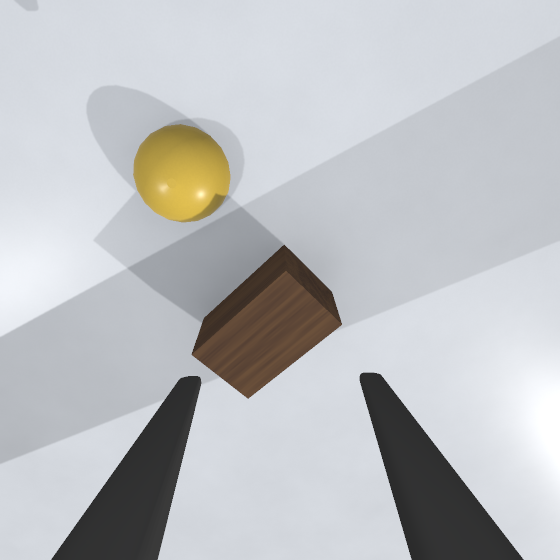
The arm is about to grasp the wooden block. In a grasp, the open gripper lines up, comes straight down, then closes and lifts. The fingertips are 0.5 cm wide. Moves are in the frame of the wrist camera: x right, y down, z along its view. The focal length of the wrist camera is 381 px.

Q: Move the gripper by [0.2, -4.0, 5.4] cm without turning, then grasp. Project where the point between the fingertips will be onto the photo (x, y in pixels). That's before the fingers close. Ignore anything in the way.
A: [283, 267]

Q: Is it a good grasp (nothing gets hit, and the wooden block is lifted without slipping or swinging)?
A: No.

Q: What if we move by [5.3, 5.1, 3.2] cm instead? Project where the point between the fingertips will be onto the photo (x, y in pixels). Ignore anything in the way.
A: [405, 480]

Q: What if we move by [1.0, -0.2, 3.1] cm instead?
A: [304, 356]

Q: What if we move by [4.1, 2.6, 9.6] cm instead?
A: [349, 381]

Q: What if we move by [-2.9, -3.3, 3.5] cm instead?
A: [214, 281]

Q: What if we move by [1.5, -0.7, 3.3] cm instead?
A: [316, 341]

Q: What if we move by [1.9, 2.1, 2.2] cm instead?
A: [327, 418]
